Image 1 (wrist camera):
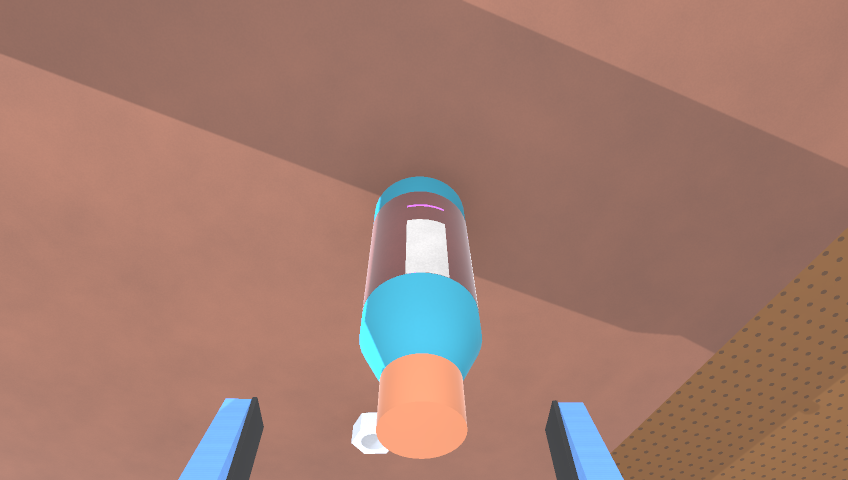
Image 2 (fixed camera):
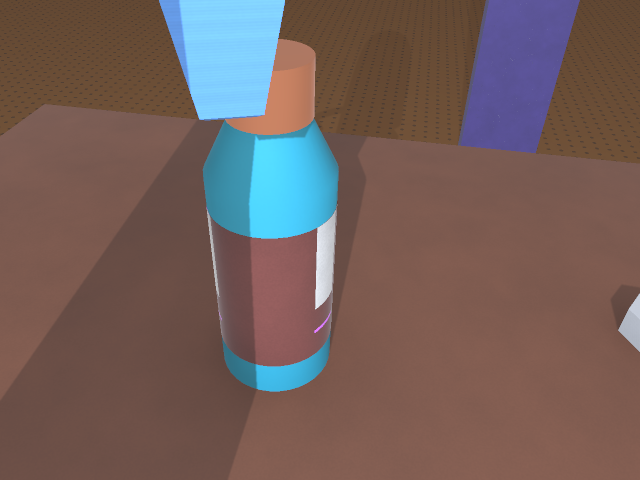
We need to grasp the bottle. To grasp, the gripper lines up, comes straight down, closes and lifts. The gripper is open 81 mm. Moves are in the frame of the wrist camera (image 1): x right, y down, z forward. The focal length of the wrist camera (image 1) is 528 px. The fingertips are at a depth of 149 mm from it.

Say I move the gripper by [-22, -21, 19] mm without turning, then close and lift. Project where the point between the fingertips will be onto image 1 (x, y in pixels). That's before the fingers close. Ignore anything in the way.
[340, 328]

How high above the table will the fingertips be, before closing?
104 mm

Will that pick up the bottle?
No.

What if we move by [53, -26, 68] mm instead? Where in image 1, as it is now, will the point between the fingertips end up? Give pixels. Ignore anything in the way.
[539, 295]

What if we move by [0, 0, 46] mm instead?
[410, 372]

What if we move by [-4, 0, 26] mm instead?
[395, 387]
